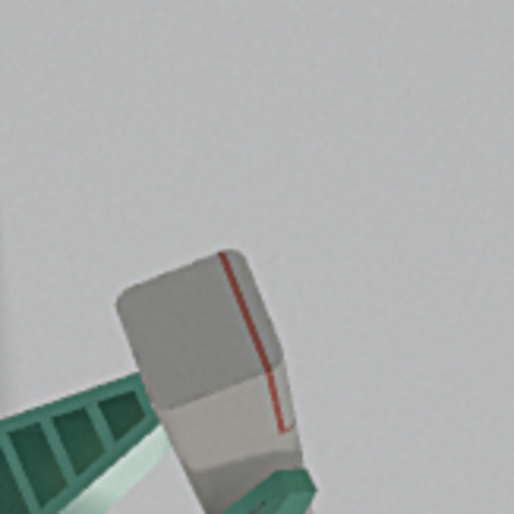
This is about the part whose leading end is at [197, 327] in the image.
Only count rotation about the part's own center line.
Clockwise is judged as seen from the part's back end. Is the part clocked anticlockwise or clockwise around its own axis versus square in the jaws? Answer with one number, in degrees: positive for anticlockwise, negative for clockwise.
5
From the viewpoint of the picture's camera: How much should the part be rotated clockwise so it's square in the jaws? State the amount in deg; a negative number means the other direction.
-5
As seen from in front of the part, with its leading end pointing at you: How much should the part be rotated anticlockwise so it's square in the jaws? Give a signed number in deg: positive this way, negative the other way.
5
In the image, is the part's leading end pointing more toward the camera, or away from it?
toward
